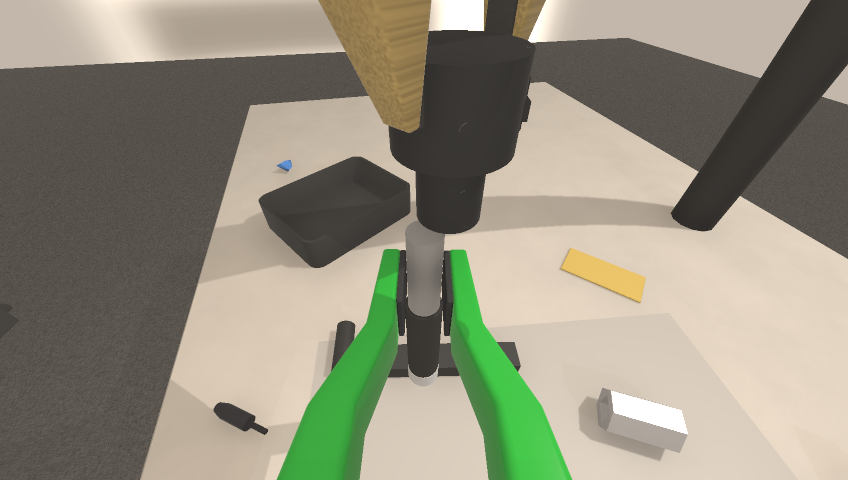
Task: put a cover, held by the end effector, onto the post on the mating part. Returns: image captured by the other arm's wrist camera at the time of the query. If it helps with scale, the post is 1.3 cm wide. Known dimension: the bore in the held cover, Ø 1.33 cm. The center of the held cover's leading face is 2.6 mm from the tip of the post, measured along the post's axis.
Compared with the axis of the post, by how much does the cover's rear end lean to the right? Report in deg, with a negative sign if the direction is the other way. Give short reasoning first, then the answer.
Leading end at [448, 213]
30 mm back along its center line: [453, 126]
If it were straight, that would be at [454, 126]
The difference has a component of 1.7 px to the left
At about 3.71 px/mm, that's 1.7 / 3.71 = 0.5 mm
Its rear end leans asin(0.5 / 30) = 1° that way, so its leading end points to the right
Final answer: -1
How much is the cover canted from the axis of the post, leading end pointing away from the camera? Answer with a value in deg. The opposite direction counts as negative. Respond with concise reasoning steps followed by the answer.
Leading end at [448, 213]
30 mm back along its center line: [453, 126]
If it were straight, that would be at [454, 126]
The difference has a component of 0.4 px further from the camera
At about 1.57 px/mm, that's 0.4 / 1.57 = 0.3 mm
Its rear end leans asin(0.3 / 30) = 1° that way, so its leading end points nearer to the camera
Final answer: -1
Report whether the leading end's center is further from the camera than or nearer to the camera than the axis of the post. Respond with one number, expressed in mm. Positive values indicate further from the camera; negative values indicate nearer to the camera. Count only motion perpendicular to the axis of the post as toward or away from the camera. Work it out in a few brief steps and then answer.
Leading end at [448, 213], post at [425, 232]
Gap along the axis ≈ 2.6 mm
Pushed straight on, it lands at [447, 219]
Its miss has a component of 13.5 px further from the camera
Scale that way ≈ 1.96 px/mm
Offset = 13.5 / 1.96 = 6.9 mm
Final answer: 6.9
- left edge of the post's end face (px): [405, 231]
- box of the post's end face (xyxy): [405, 219, 444, 246]
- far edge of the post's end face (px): [426, 219]
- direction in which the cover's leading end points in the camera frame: [0.01, 0.74, 0.68]
